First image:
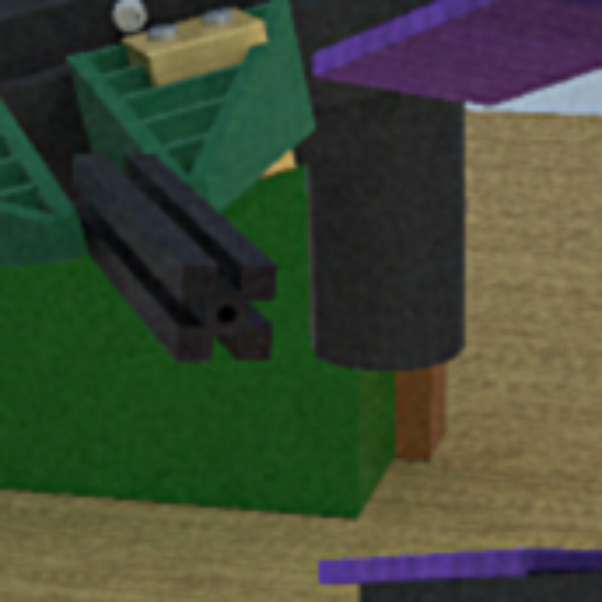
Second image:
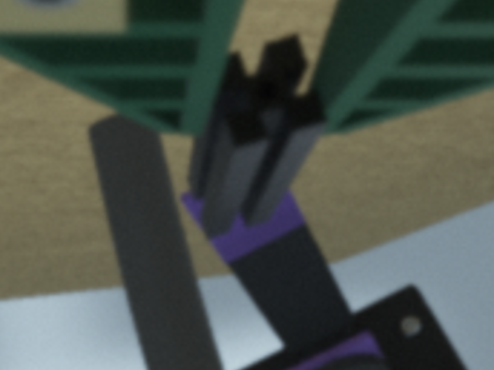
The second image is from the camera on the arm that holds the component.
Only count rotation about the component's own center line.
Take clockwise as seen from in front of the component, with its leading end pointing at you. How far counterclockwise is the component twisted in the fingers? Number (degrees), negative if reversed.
-17
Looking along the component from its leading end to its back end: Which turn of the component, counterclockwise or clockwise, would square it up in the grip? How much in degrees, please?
counterclockwise, 17°
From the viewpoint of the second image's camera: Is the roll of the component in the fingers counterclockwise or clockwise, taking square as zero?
counterclockwise
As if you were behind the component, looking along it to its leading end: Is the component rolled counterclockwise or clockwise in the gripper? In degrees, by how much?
counterclockwise, 17°
